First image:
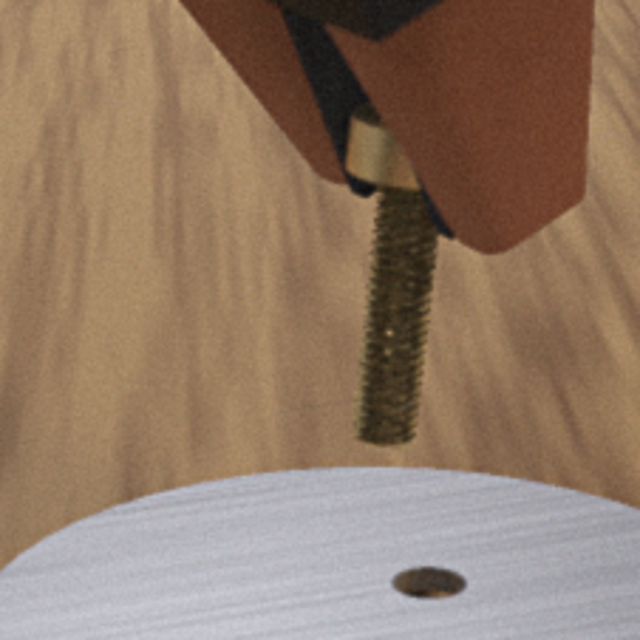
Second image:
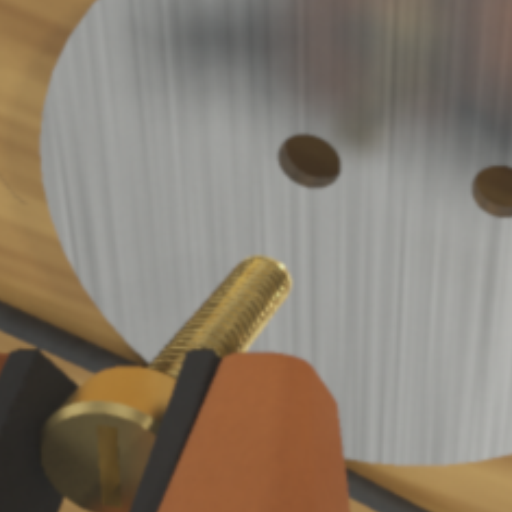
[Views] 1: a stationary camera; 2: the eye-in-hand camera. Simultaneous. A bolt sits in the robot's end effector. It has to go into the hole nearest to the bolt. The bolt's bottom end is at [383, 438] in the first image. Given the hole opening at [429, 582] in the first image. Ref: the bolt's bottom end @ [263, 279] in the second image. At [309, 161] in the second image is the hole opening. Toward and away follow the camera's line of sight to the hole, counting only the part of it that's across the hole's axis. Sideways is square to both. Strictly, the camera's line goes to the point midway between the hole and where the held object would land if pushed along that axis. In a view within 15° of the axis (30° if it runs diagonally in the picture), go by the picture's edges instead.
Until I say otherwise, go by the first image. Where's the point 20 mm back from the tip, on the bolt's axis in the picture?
[407, 219]
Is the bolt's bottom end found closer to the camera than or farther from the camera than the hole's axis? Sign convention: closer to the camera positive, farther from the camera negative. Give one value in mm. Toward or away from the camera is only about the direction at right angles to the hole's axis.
+3
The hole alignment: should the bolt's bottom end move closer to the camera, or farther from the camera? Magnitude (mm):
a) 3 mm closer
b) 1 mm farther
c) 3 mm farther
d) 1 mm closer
c
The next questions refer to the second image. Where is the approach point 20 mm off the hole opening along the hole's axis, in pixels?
[237, 261]
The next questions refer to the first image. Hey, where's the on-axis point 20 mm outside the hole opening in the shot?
[435, 381]
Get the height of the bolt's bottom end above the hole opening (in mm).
15 mm
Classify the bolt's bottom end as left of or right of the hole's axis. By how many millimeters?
Left, 5 mm
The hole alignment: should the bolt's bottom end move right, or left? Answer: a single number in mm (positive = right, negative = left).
+5
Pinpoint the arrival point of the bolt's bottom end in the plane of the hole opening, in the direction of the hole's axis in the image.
[380, 594]
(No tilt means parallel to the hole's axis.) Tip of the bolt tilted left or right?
Left
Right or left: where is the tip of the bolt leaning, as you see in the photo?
left
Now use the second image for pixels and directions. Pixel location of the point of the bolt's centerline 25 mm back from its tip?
[137, 432]
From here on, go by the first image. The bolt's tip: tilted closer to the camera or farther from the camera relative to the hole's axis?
Closer
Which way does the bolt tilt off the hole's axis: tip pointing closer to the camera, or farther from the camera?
Closer
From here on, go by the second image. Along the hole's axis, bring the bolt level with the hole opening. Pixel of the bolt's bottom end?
[315, 201]
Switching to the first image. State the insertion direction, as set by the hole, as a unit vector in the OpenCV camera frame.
[0.01, 0.88, 0.47]
